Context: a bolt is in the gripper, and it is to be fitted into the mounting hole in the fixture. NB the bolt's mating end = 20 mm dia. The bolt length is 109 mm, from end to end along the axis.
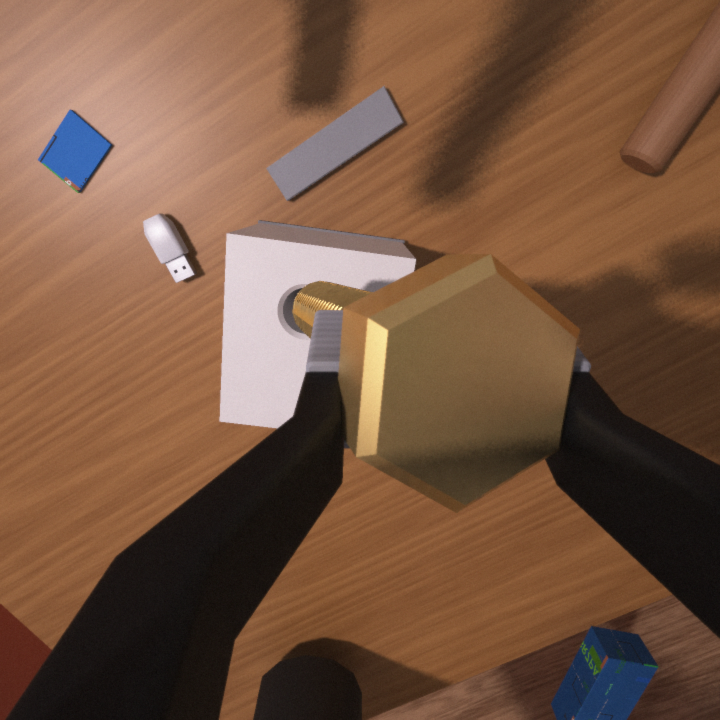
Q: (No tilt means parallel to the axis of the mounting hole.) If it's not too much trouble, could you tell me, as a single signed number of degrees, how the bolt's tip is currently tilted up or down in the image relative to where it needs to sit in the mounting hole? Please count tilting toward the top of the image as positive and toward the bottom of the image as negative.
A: -7°
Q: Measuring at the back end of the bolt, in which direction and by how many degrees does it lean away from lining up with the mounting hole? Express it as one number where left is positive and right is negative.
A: -16°
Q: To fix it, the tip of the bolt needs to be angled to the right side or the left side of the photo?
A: It needs to be angled to the right side.
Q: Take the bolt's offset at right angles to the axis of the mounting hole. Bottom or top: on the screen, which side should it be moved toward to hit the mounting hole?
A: bottom
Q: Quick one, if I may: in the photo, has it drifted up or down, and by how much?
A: Up, 10 mm
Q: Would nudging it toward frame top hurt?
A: Yes
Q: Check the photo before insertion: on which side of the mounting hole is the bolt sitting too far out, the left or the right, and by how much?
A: The right, 9 mm
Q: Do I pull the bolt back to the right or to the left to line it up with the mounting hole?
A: left
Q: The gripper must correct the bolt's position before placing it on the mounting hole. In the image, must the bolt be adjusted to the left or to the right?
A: To the left
